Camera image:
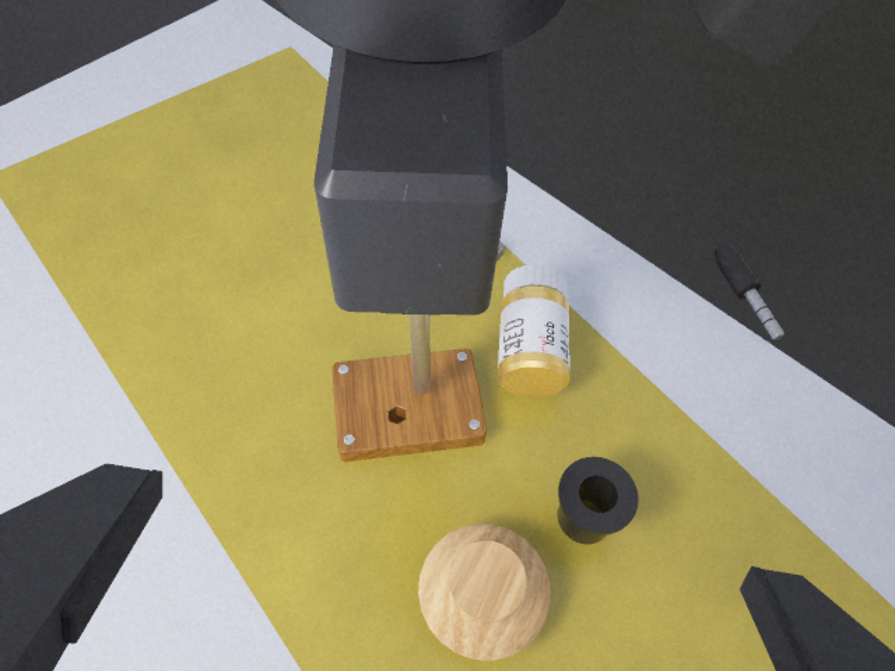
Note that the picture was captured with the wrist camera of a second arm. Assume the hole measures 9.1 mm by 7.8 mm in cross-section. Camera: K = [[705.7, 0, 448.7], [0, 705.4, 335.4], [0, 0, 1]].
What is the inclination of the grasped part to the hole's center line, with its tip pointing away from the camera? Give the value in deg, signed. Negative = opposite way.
-3
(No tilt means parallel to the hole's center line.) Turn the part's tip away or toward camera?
away
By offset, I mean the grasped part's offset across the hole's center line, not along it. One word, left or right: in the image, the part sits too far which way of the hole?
right
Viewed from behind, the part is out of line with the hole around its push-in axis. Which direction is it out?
Clockwise
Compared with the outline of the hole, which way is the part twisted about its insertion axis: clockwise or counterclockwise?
It's twisted clockwise.
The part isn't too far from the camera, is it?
Yes, it is.
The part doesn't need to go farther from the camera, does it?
No, it doesn't.
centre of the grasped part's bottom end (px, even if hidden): (422, 388)
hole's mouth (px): (397, 414)
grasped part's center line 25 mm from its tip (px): (421, 357)
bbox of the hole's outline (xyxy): [388, 406, 406, 422]
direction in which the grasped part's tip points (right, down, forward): [-0.01, 0.58, 0.81]
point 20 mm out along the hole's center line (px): (396, 393)
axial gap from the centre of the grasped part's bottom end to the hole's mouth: 0.0065 m
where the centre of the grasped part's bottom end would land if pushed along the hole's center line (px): (422, 395)
